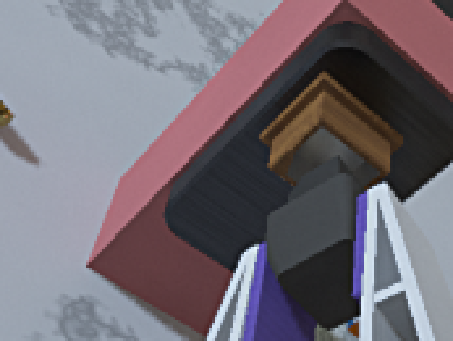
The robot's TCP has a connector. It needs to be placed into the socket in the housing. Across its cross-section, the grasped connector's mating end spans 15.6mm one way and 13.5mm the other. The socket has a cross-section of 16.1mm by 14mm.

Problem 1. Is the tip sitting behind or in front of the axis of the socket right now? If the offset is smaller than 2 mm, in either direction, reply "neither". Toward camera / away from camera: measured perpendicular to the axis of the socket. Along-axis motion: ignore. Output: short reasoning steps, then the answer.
Tip at [331, 198], socket at [329, 170]
Gap along the axis ≈ 9.2 mm
Pushed straight in, it lands at [333, 171]
Its miss has a component of 0.1 px away from the viewer
Scale that way ≈ 3.96 px/mm
Offset = 0.1 / 3.96 = 0.0 mm
Final answer: neither

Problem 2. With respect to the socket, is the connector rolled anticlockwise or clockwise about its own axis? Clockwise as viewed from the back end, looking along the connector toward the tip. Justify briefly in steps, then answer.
Across its tip, its midline runs from [303, 213] to [360, 181]
Matched to the socket, that would run from [309, 219] to [354, 176]
So it's rolled about 15° clockwise
Final answer: clockwise

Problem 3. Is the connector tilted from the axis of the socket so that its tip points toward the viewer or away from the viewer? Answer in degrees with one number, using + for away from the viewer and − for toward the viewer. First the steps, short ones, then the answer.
If it were straight, the connector would be seen about 37° from end-on
It's seen about 35° from end-on
Its back end leans 37 - 35 = 2° toward the viewer, so its tip points away from the viewer
Final answer: 2

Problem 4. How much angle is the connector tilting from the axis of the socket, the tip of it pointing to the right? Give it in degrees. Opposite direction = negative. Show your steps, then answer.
Tip at [331, 198]
20 mm back along its center line: [336, 261]
If it were straight, that would be at [325, 264]
The difference has a component of 9.9 px to the right
At about 5.47 px/mm, that's 9.9 / 5.47 = 1.8 mm
Its back end leans asin(1.8 / 20) = 5° that way, so its tip points to the left
Final answer: -5

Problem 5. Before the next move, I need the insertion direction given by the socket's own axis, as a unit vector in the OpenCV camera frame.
[0.00, -0.68, 0.73]

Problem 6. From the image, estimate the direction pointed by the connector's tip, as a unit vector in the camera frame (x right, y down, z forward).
[-0.09, -0.66, 0.74]

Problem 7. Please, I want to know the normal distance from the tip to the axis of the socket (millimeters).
1.0 mm
